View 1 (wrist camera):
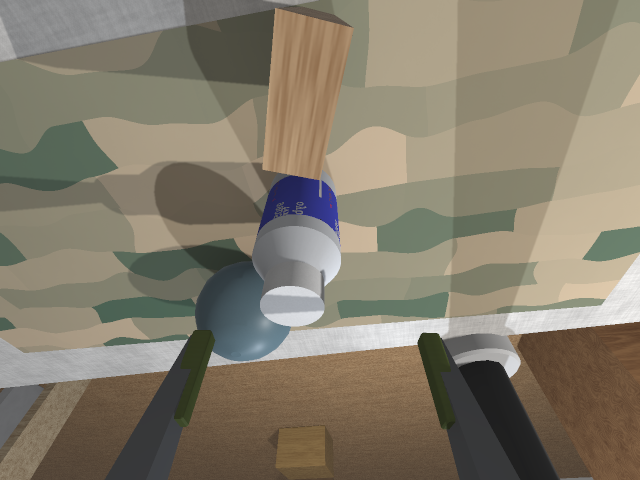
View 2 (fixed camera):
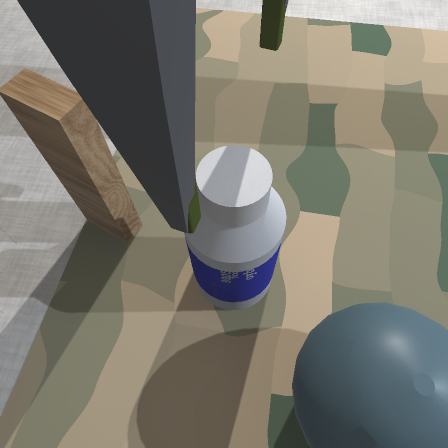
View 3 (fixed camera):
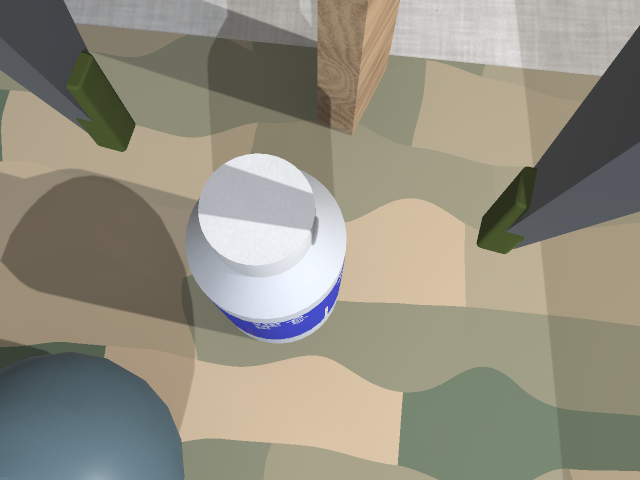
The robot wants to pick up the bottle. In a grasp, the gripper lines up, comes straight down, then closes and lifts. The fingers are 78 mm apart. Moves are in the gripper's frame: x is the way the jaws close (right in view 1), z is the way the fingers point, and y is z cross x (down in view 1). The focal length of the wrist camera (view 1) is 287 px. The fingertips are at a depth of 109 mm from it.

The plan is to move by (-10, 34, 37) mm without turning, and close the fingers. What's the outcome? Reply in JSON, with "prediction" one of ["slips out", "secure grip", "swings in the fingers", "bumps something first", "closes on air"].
{"prediction": "closes on air"}

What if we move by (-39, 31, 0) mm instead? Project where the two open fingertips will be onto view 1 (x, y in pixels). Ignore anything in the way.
(140, 372) and (315, 374)

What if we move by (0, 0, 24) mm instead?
(229, 286) and (404, 289)
